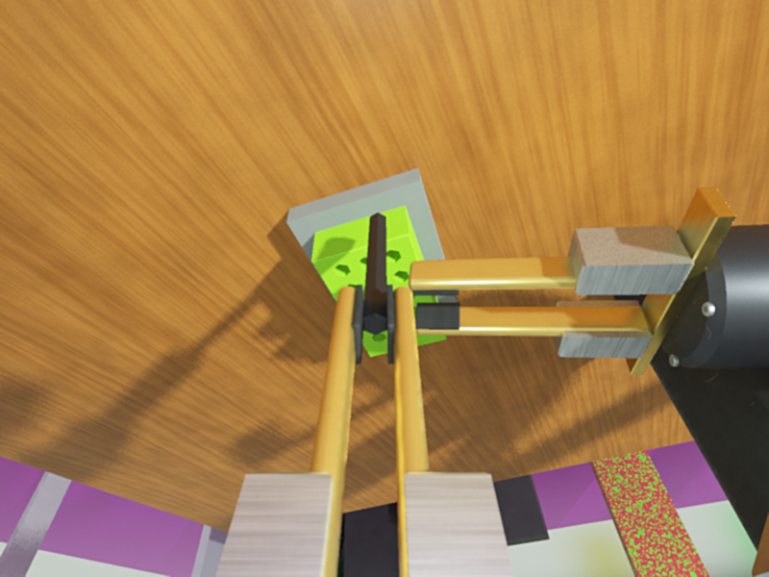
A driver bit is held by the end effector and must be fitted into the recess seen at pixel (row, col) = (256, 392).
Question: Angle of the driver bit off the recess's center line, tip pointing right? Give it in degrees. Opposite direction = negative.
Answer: 2
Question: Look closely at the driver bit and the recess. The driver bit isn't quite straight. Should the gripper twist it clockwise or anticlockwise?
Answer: anticlockwise
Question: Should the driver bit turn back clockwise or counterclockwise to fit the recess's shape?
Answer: counterclockwise
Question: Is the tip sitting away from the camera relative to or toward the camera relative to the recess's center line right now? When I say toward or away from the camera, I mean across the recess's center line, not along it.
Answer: toward
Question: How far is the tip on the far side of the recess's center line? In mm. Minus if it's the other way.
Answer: -26.3
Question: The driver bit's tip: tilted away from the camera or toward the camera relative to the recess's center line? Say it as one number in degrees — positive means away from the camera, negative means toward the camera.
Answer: 11
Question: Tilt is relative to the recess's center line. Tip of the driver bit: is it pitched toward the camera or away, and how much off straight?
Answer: Away, 11°
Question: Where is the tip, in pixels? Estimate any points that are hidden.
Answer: [378, 220]
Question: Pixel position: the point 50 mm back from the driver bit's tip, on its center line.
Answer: [376, 276]
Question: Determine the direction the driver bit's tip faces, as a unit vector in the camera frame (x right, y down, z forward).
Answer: [0.00, -0.57, 0.82]
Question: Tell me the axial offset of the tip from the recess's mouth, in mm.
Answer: 3.1 mm
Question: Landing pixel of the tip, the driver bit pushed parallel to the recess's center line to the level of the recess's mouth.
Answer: [377, 216]
